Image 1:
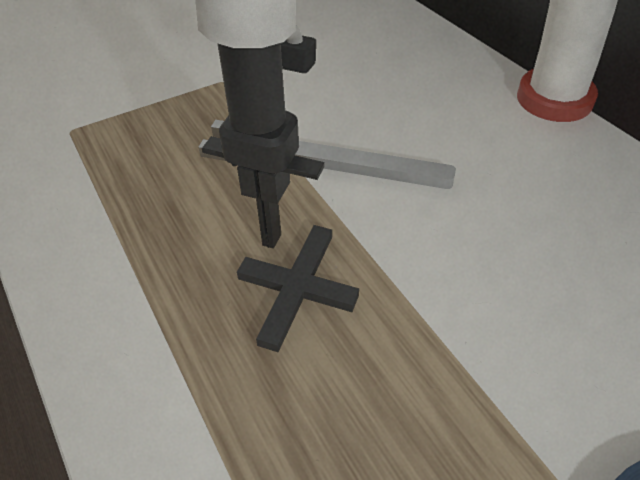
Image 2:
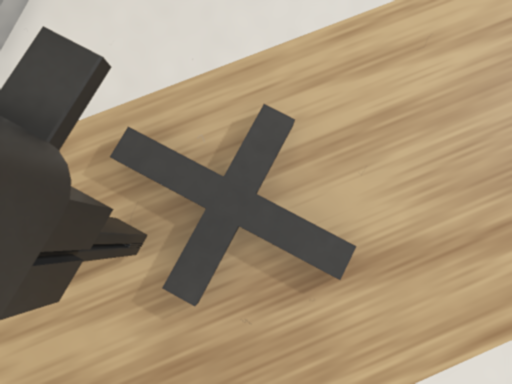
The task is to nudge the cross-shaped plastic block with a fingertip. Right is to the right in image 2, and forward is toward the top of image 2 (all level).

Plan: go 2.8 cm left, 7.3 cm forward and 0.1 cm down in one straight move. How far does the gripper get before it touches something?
About 4.1 cm
